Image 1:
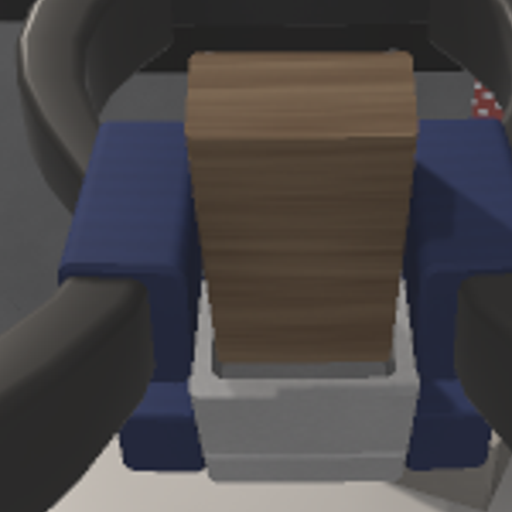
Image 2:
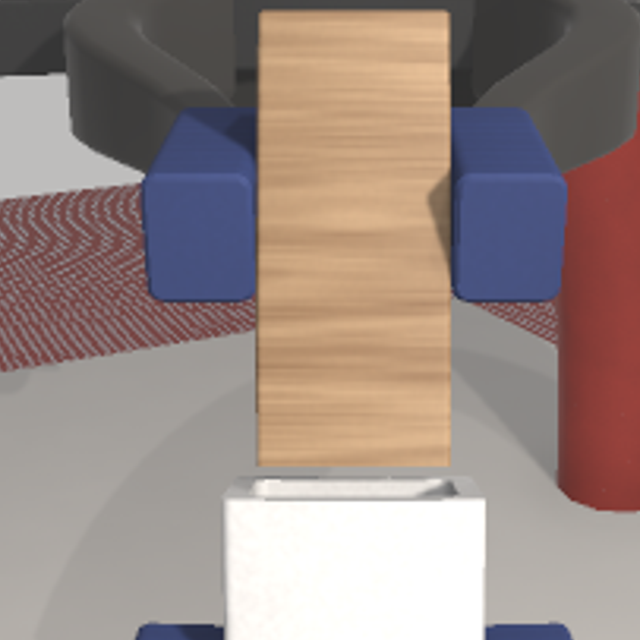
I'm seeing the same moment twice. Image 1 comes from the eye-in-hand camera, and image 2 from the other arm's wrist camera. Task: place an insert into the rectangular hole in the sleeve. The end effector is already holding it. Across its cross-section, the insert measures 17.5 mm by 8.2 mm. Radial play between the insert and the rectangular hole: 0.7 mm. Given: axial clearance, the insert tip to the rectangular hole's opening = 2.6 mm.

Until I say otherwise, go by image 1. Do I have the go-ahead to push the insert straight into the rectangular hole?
Yes. It's lined up and straight, so guide it straight in.
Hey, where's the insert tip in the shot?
x=303, y=327
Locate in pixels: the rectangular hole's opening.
x=303, y=338
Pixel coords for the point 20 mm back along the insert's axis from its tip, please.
x=302, y=232
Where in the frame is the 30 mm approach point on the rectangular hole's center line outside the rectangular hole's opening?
x=302, y=189
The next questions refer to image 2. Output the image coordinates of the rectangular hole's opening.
x=353, y=488
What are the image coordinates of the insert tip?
x=353, y=460
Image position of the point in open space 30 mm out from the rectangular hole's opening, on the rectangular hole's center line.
x=353, y=165
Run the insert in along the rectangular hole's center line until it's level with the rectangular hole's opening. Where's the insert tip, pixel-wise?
x=353, y=488
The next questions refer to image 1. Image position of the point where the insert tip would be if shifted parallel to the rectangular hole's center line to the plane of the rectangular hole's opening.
x=303, y=338
